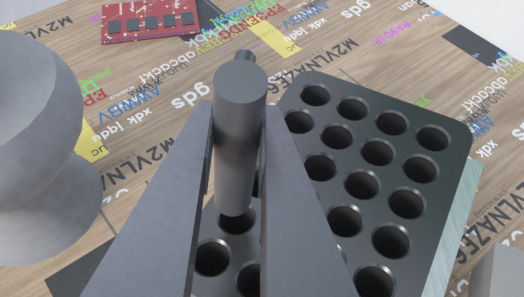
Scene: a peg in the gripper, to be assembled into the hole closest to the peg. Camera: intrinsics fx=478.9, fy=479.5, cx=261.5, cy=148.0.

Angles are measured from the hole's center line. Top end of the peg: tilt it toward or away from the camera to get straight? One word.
away
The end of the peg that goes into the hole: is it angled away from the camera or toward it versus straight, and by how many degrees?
Away from the camera, 8°
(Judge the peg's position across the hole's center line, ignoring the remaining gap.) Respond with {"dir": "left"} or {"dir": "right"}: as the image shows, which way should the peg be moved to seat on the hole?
{"dir": "right"}
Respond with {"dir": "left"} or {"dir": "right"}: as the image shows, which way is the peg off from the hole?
{"dir": "left"}
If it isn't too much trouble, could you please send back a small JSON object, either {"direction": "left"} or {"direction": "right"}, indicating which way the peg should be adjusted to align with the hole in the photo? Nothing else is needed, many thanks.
{"direction": "right"}
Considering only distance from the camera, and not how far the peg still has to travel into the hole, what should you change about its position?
Move it farther from the camera
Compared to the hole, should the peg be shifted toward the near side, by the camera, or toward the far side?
Toward the far side, 2 mm.
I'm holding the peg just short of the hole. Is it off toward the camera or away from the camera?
It's off toward the camera.
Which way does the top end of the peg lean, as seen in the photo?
Right
